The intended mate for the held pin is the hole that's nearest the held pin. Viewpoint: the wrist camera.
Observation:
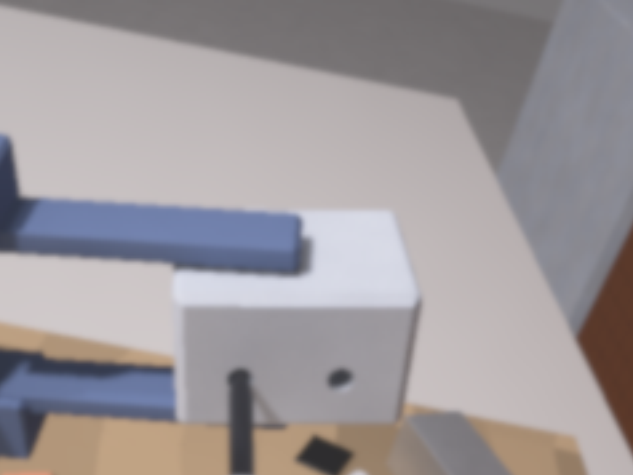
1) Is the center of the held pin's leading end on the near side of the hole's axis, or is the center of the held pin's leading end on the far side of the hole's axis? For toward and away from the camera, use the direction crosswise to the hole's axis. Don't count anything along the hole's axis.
near side
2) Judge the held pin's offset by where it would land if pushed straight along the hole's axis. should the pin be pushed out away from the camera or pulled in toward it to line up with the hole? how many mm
pushed out away from the camera, 2 mm
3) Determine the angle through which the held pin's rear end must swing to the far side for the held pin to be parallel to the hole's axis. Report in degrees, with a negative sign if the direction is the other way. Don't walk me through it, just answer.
0
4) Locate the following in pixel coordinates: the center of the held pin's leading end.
[240, 371]
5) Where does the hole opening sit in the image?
[240, 379]
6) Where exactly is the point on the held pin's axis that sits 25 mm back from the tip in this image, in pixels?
[241, 448]
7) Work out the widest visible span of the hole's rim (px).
27 px
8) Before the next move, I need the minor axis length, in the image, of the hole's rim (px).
23 px
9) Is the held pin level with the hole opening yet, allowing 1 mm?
yes
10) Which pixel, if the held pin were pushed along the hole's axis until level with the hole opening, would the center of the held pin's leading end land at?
[240, 370]
